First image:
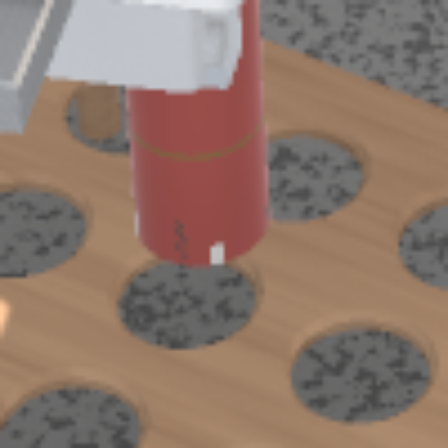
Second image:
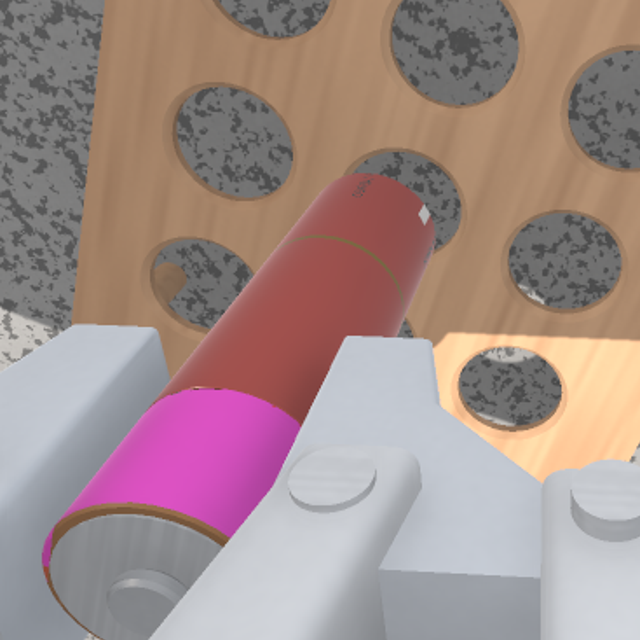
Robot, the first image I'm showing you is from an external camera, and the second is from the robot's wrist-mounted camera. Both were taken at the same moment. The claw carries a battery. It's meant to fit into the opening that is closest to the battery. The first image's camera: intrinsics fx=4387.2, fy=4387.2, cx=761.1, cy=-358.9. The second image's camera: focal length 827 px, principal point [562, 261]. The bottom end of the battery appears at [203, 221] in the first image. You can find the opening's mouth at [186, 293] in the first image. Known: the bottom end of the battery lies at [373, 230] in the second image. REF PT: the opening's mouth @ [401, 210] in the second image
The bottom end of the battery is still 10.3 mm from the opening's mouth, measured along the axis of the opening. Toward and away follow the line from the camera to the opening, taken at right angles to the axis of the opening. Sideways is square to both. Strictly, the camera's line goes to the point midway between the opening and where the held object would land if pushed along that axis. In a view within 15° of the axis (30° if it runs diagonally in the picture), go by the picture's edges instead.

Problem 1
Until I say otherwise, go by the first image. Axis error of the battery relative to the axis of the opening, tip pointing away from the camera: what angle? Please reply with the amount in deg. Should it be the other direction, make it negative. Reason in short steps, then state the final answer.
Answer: If it were straight, the battery would be seen about 46° from end-on
It's seen about 47° from end-on
Its rear end leans 47 - 46 = 1° away from the camera, so its tip points towards the camera
Answer: -1
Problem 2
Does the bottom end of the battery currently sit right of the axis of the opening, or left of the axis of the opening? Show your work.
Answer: Tip at [203, 221], opening at [186, 293]
Gap along the axis ≈ 10.3 mm
Pushed straight in, it lands at [208, 290]
Its miss has a component of 22.0 px right
Scale that way ≈ 9.35 px/mm
Offset = 22.0 / 9.35 = 2.4 mm
Answer: right
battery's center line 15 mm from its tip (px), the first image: [196, 117]
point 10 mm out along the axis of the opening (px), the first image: [181, 226]
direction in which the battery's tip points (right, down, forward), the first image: [-0.03, 0.81, 0.59]
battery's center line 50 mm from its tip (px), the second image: [156, 594]
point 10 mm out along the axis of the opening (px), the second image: [382, 246]
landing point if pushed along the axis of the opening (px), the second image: [394, 193]
